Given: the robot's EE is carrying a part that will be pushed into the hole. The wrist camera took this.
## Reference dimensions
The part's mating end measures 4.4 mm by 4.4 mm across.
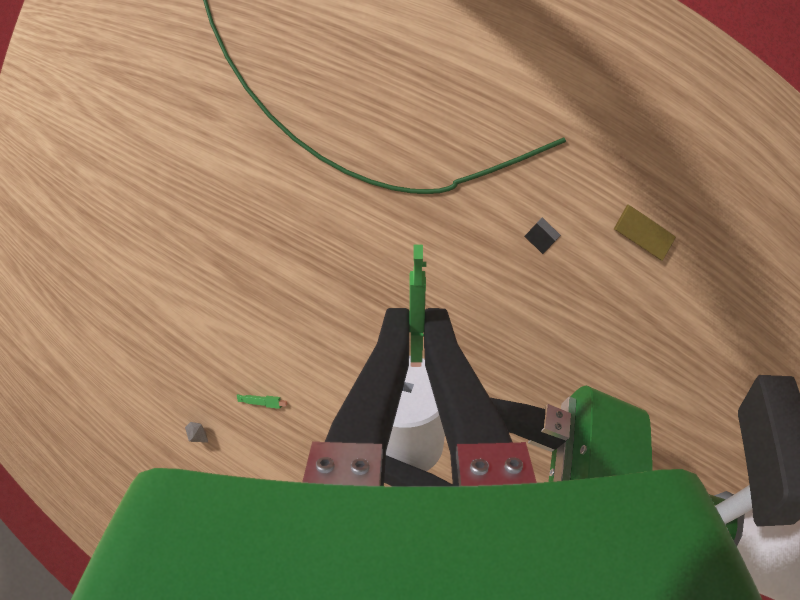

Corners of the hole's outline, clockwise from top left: (403,381), (414,384), (411,392), (399,390)
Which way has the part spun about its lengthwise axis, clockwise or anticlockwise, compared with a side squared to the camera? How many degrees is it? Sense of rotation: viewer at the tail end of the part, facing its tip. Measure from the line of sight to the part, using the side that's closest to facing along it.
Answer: Can't tell exactly from this view: somewhere between 17.0° clockwise and 13.0° anticlockwise. I'd look again from closer, or from another side.
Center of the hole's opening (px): (407,387)
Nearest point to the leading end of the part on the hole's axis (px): (407,367)
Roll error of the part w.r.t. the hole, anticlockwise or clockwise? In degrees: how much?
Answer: Unclear from this view: somewhere between 3.0° clockwise and 26.0° anticlockwise. I'd look again from closer, or from another side.
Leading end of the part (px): (416,363)
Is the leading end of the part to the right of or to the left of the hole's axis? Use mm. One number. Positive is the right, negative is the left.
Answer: 3.7
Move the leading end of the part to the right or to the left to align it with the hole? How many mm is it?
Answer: 3.7 mm left
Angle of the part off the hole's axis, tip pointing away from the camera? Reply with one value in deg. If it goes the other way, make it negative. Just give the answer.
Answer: 0.0
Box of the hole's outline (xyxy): [399, 381, 414, 392]
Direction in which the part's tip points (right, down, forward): [0.01, 0.74, 0.67]
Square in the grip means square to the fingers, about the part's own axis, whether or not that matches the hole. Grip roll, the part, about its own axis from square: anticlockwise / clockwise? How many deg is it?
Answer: Unclear from this view: probably between 13.0° clockwise and 16.0° anticlockwise. I'd look again from closer, or from another side.
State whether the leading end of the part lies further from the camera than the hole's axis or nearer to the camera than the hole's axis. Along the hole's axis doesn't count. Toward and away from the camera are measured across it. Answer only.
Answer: Further
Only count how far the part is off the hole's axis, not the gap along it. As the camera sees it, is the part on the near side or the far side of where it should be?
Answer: the far side
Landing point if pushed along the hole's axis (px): (415,383)
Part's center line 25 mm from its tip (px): (416,320)
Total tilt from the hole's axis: 0.0°
